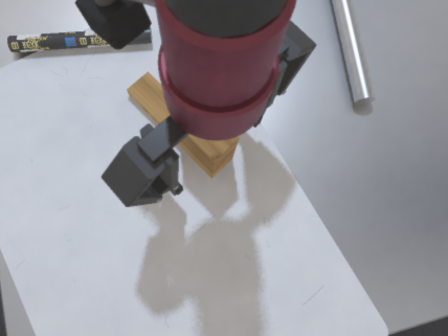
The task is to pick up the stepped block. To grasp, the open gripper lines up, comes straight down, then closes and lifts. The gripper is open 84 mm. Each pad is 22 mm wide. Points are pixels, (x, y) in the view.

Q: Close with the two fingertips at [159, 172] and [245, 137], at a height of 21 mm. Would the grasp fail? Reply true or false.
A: false
